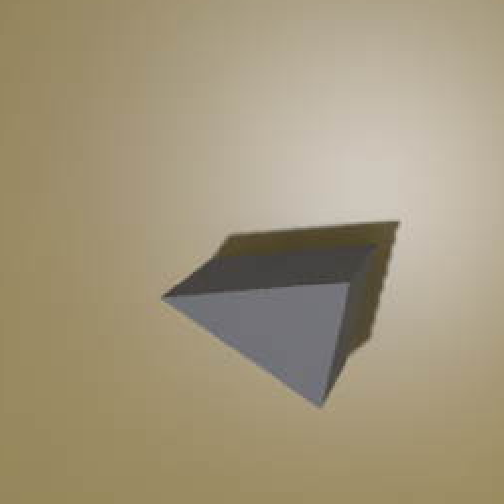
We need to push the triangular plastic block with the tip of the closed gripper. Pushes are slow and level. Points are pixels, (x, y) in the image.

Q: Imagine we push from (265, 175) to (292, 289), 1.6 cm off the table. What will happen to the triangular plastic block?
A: It slides along with almost no turn.
